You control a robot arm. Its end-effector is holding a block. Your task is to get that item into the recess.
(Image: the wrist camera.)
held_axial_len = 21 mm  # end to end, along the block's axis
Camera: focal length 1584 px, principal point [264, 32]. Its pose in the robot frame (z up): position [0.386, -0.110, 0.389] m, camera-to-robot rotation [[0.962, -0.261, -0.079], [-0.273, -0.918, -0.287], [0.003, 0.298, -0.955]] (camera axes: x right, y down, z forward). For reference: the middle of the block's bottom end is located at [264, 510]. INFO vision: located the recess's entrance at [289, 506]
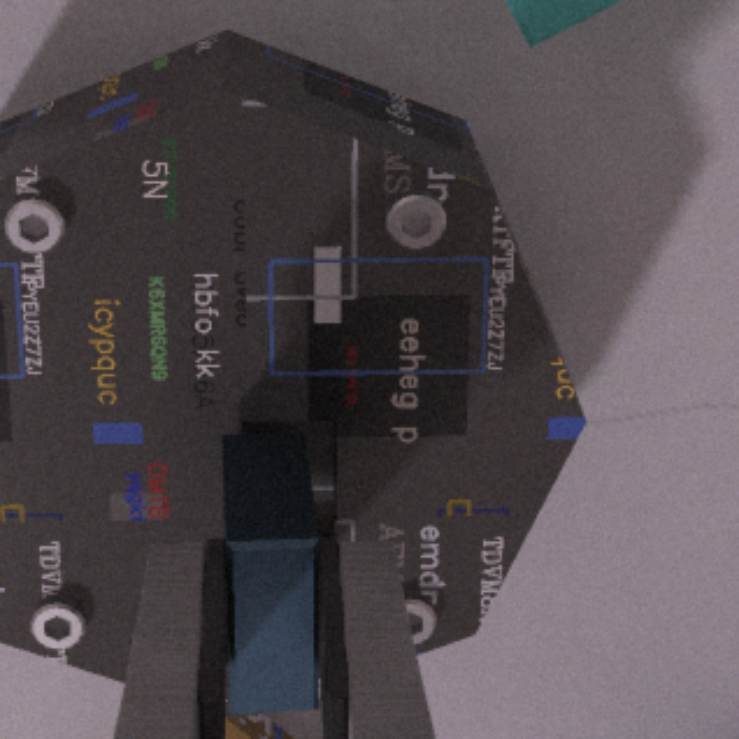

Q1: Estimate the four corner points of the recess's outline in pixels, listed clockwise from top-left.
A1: [240, 422], [336, 420], [336, 588], [243, 589]
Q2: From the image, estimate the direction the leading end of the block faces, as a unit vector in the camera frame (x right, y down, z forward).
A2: [-0.05, -0.30, 0.95]
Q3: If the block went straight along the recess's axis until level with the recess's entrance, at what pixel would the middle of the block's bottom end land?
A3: [264, 502]
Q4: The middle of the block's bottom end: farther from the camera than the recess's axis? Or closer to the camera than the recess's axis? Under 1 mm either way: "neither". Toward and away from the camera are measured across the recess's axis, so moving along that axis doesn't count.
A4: neither
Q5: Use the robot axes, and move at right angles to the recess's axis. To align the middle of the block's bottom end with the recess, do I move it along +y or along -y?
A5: -y
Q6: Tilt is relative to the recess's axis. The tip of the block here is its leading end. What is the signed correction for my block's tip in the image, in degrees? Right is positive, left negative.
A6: 3°
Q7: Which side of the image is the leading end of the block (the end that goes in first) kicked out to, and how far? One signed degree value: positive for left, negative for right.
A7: 3°
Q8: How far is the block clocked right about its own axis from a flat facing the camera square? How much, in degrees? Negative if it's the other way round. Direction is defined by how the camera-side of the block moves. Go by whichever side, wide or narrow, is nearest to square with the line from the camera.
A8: +4
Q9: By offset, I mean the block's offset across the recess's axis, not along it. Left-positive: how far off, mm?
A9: 2.9 mm
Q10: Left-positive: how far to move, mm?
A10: -2.9 mm
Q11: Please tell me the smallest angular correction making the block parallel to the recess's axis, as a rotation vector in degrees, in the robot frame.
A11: [-1, -3, 0]
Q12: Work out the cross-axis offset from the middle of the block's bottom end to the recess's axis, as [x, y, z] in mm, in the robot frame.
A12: [2.7, -1.3, 0.0]
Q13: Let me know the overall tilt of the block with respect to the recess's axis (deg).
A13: 3 degrees
